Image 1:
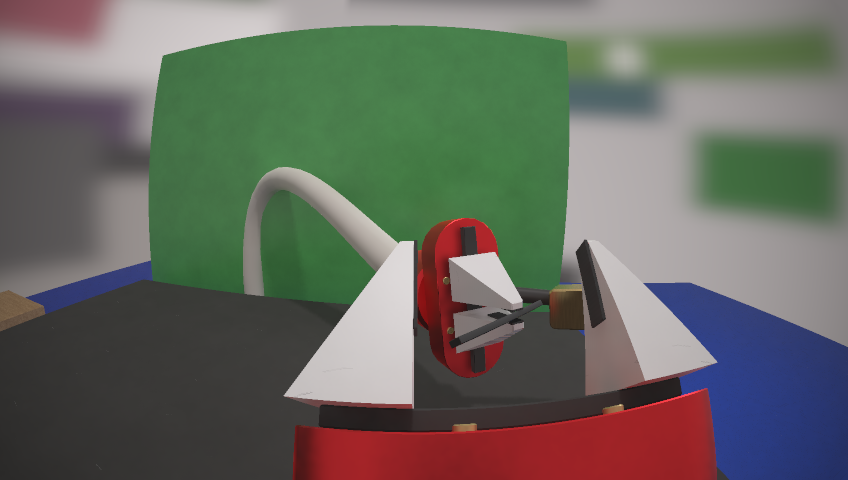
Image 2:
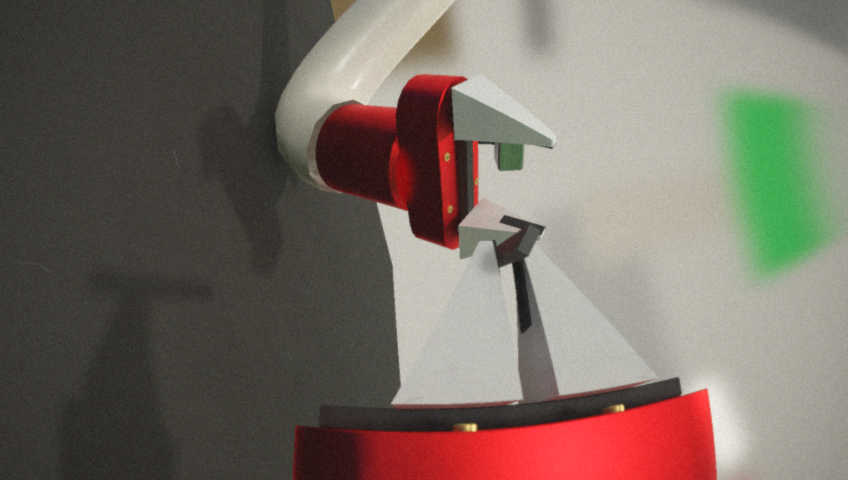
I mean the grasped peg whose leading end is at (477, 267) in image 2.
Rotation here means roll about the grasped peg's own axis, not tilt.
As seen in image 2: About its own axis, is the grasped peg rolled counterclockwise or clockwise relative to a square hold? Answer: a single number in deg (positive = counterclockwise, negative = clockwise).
-29

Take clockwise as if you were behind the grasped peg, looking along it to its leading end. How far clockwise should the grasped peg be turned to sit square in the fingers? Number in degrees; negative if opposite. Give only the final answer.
-29

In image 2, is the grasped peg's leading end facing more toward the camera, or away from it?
away
